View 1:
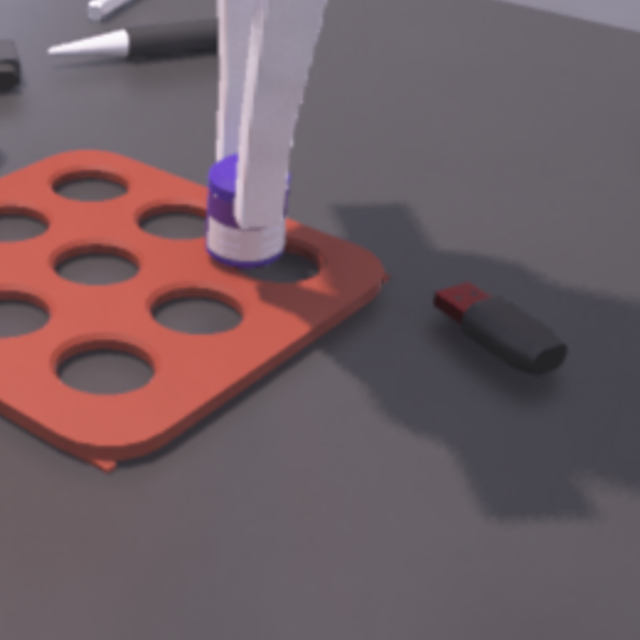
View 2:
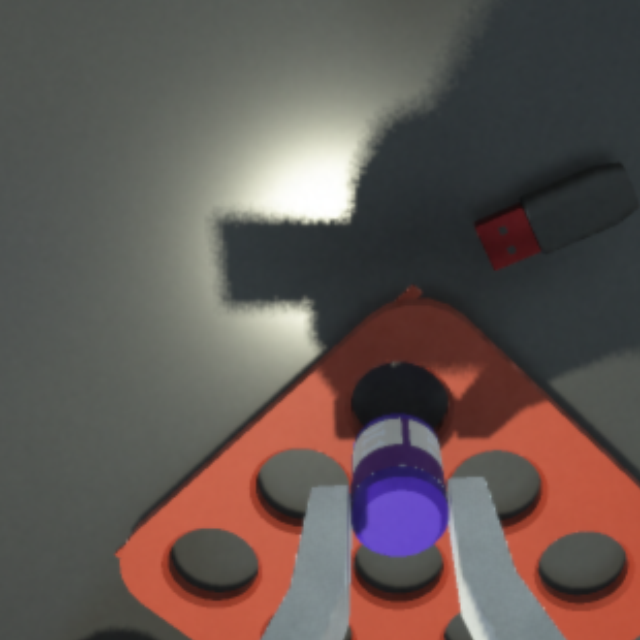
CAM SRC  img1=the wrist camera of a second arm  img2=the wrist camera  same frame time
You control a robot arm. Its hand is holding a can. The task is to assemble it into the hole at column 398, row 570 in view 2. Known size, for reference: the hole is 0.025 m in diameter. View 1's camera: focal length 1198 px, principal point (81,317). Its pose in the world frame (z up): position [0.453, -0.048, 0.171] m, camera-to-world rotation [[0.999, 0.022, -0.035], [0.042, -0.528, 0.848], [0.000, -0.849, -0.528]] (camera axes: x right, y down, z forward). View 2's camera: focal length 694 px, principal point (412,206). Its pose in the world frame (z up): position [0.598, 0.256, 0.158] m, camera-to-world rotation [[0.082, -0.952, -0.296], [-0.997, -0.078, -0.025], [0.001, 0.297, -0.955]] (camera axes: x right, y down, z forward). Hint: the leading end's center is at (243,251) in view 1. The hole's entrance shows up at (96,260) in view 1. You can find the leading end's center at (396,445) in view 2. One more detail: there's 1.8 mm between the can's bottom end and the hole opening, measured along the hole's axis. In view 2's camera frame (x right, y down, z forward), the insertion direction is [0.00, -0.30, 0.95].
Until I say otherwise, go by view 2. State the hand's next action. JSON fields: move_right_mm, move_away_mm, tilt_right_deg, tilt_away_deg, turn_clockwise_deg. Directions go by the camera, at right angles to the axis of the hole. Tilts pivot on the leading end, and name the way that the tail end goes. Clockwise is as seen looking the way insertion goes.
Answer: {"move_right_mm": 1.6, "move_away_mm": 41.5, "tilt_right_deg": -3, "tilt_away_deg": -1, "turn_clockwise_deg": 0}
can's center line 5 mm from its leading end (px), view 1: (244,236)
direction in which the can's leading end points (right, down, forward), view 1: [0.02, 0.82, 0.58]
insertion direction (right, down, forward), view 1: [0.00, 0.85, 0.53]
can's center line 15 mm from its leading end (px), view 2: (398,486)
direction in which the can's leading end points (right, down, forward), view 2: [-0.06, -0.31, 0.95]
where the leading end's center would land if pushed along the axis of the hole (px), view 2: (396,441)
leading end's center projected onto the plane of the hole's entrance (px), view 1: (243,257)
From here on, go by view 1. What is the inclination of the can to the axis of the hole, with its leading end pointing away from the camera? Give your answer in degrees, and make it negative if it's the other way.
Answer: +3.5
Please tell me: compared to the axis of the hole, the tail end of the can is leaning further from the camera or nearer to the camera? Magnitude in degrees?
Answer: 3.5 degrees nearer
